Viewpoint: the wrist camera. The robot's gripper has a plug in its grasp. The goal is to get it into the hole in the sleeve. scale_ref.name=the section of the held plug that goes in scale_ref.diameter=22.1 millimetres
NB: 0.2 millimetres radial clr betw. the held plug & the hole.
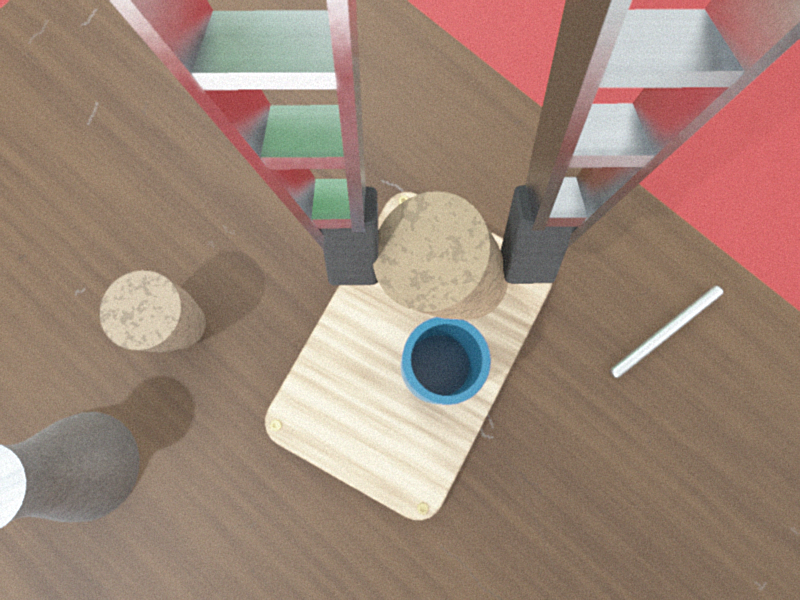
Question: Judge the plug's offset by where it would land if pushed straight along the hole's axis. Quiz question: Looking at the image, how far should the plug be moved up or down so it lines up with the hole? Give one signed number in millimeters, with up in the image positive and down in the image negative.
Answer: -16 mm

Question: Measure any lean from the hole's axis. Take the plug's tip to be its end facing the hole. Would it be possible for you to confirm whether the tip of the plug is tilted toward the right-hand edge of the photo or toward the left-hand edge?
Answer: It is tilted toward the right-hand edge.

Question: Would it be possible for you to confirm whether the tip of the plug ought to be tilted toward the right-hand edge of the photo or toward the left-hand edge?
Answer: It ought to be tilted toward the left-hand edge.

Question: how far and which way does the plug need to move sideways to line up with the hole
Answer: 2 mm left
